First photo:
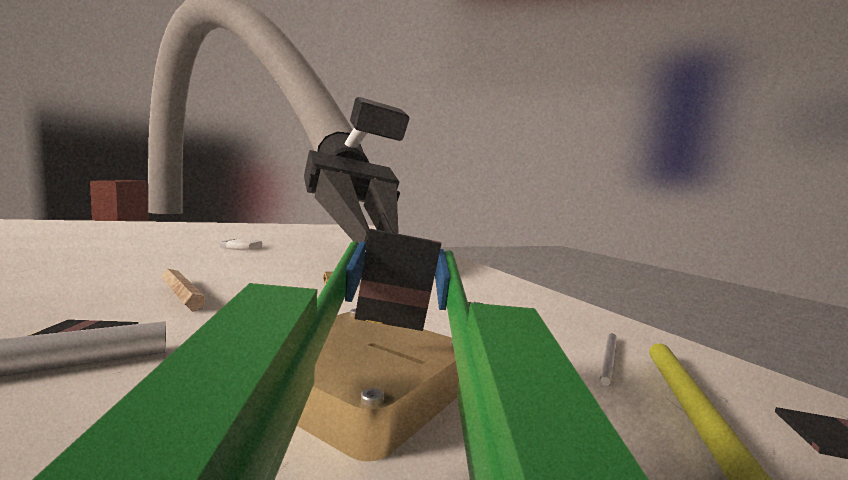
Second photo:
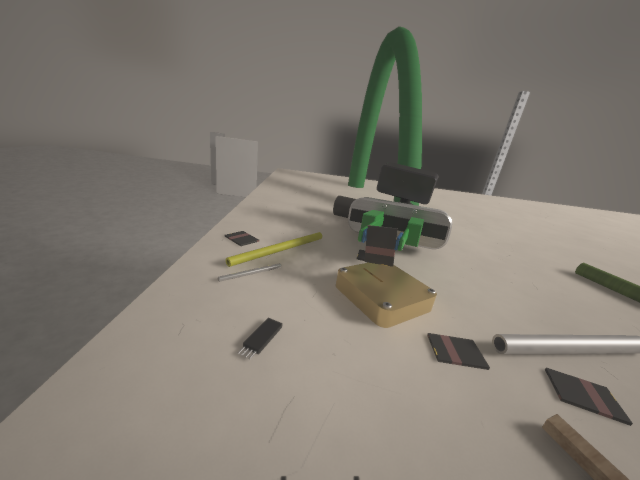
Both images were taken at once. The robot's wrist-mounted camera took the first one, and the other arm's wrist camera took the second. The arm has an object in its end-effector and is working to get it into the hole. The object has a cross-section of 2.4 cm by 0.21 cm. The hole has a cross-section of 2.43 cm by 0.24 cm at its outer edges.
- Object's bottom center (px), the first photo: (389, 324)
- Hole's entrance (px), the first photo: (395, 353)
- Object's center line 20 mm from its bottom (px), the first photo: (399, 269)
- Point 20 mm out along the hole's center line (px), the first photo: (398, 298)
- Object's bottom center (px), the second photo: (378, 264)
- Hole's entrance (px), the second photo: (372, 274)
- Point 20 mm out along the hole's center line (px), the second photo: (377, 253)
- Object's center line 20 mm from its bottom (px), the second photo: (381, 241)
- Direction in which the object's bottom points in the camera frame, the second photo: [-0.04, 0.97, 0.26]
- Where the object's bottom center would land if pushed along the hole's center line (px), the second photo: (376, 275)
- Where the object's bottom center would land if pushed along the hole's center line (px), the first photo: (387, 353)
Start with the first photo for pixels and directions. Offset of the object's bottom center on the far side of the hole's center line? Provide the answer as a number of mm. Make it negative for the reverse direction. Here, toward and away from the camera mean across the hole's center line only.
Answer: -1.0
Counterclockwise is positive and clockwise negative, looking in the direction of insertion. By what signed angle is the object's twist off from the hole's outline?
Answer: +35°
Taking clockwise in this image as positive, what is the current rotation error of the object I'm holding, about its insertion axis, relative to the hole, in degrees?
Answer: -35°
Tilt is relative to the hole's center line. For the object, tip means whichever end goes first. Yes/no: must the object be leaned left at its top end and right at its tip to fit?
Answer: yes
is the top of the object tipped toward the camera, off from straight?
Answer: yes
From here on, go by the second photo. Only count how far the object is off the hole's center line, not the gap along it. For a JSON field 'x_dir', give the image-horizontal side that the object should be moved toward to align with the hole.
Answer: left
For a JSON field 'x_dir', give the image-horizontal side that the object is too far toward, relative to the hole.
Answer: right
